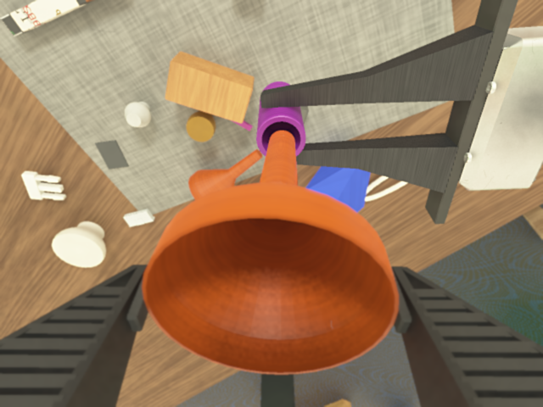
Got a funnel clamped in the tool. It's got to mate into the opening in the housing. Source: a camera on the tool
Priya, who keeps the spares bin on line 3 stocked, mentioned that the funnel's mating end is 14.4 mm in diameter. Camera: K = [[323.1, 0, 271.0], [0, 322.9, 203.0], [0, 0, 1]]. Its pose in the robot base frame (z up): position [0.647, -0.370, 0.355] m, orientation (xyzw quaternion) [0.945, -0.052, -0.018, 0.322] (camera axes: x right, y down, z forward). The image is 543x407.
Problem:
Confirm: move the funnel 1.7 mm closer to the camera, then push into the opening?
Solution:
No. That move goes the wrong way. Tilt the funnel's rear end 3.5° right, pivoting on its tip. Shift the funnel 1.7 mm farther from the camera. Then push it straight in.
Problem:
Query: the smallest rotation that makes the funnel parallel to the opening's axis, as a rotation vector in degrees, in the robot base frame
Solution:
[0, 3, 0]
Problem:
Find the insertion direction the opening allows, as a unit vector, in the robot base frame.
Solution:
[0.00, -0.02, -1.00]
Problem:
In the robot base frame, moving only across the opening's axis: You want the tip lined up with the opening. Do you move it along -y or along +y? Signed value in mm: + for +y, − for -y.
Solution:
-1.6
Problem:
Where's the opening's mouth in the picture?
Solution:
(281, 140)
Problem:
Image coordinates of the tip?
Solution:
(282, 142)
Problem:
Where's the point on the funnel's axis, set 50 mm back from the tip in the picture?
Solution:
(276, 211)
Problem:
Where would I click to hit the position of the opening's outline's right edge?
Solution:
(300, 138)
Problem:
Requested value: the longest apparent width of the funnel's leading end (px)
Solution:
26 px
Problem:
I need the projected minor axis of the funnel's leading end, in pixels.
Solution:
23 px
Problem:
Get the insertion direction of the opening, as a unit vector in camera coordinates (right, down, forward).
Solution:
[0.00, -0.60, 0.80]
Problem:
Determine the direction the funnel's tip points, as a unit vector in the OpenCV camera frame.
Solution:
[0.06, -0.59, 0.80]
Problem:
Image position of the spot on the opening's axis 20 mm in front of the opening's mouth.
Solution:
(282, 161)
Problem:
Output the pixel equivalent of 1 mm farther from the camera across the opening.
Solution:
2.0
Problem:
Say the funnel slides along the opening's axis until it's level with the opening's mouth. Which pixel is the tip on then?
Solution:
(281, 136)
